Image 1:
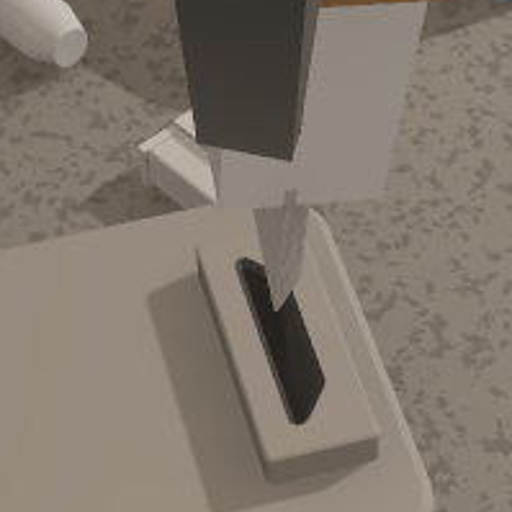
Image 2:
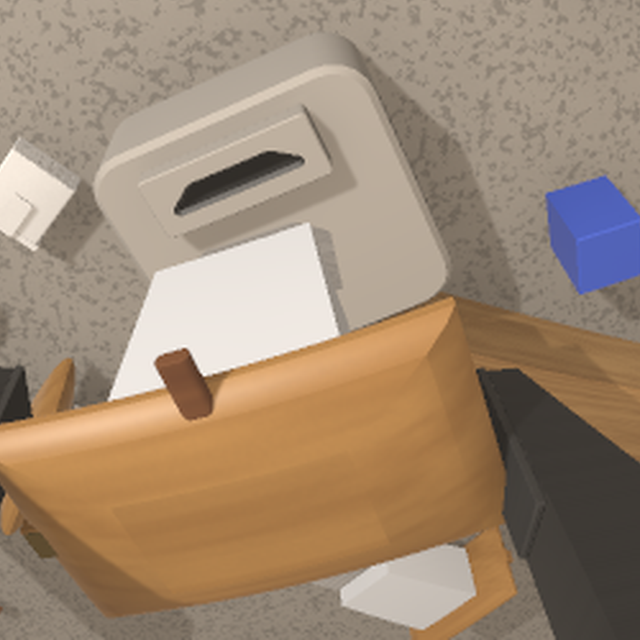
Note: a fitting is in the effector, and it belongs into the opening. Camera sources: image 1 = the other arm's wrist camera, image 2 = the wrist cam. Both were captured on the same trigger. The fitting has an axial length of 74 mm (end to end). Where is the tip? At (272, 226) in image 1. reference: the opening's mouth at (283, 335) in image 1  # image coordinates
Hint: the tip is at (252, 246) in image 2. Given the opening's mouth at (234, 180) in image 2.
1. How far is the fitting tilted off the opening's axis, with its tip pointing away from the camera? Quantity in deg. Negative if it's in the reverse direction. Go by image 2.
6

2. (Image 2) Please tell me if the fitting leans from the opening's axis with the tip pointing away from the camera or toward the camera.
away

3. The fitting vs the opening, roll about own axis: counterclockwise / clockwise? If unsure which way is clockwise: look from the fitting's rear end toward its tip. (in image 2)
clockwise

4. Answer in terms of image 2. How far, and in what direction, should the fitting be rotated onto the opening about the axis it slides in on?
6 degrees counterclockwise
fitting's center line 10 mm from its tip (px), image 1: (277, 176)
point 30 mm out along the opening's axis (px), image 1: (276, 192)
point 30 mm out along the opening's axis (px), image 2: (228, 251)
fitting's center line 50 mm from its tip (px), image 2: (252, 405)
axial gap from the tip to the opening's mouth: 28.0 mm
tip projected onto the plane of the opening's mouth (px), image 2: (254, 179)
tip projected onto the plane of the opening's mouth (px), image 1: (279, 359)

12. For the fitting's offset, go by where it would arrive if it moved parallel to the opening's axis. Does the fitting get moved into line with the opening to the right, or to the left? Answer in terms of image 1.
right
